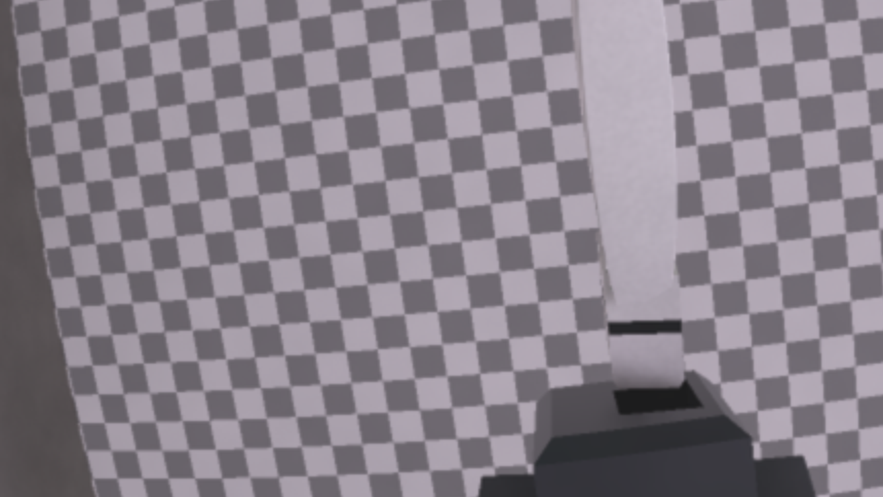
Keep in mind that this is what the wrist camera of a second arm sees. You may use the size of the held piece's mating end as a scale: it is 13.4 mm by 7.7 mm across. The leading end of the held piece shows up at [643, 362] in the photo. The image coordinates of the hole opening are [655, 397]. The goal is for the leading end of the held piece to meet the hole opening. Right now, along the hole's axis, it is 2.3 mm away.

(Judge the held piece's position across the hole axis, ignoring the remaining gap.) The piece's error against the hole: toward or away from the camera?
Away
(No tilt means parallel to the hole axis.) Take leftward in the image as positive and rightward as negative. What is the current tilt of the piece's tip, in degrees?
2°
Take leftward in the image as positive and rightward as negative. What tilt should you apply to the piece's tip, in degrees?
-2°
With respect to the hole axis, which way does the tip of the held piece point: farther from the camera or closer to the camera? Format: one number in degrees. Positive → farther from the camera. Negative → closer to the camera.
22
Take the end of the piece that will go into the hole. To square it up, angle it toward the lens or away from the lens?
Toward the lens
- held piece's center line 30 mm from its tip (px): [623, 116]
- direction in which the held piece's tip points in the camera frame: [0.10, 0.93, 0.36]
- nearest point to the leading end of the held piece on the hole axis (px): [652, 376]
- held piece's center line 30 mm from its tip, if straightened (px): [613, 101]
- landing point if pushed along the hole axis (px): [645, 382]
